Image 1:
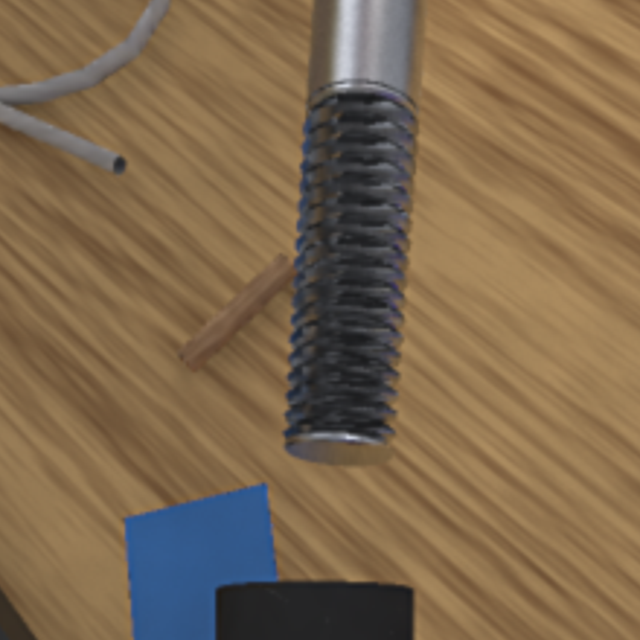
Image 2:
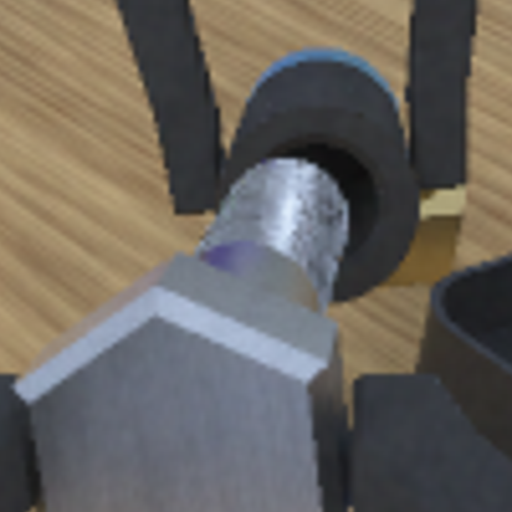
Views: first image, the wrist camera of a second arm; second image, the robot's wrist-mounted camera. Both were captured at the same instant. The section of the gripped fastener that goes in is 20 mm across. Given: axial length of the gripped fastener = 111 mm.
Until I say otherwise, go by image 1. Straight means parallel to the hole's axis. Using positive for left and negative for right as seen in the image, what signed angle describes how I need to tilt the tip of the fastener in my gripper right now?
-4°

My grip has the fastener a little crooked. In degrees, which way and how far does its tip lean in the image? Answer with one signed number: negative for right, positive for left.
4°

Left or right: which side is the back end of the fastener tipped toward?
Right

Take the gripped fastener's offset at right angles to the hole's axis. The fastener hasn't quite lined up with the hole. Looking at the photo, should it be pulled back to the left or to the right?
It should be pulled back to the left.

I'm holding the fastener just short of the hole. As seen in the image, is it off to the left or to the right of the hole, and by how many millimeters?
To the right, 4.1 mm

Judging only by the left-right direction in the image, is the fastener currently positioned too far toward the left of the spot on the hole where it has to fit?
No

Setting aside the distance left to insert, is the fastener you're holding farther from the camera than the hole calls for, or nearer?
Nearer

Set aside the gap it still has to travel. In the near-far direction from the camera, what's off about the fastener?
It's too near the camera.

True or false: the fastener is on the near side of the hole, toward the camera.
True
